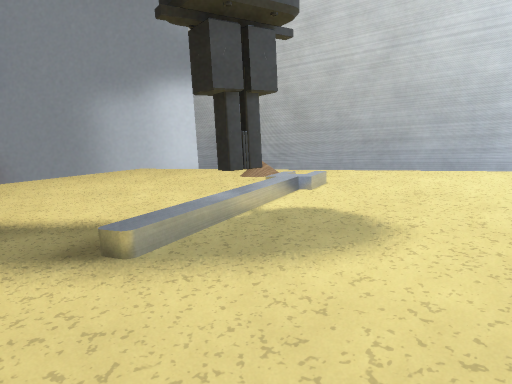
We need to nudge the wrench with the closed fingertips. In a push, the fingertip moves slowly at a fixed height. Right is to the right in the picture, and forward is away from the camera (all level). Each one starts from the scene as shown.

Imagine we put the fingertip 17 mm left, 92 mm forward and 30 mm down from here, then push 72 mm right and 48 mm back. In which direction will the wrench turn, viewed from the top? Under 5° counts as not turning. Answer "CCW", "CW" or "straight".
CW

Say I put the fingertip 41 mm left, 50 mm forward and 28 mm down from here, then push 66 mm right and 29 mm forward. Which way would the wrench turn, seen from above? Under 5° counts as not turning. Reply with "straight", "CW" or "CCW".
straight

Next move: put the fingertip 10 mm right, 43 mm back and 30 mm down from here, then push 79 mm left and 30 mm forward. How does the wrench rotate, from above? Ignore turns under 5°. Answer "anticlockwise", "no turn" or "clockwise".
clockwise

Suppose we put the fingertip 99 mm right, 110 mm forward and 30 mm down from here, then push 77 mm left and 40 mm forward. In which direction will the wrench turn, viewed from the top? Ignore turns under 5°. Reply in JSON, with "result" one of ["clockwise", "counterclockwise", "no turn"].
{"result": "counterclockwise"}

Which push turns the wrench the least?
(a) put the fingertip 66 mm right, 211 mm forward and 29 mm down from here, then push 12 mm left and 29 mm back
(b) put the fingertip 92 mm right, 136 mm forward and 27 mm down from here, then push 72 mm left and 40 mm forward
(a)

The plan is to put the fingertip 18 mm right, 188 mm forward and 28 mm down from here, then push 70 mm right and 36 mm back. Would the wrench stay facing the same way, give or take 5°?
No.

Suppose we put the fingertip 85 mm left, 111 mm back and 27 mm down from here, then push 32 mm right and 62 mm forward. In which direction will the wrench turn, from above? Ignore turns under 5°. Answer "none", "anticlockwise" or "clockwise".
none

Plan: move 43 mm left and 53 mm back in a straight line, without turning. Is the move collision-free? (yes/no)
yes
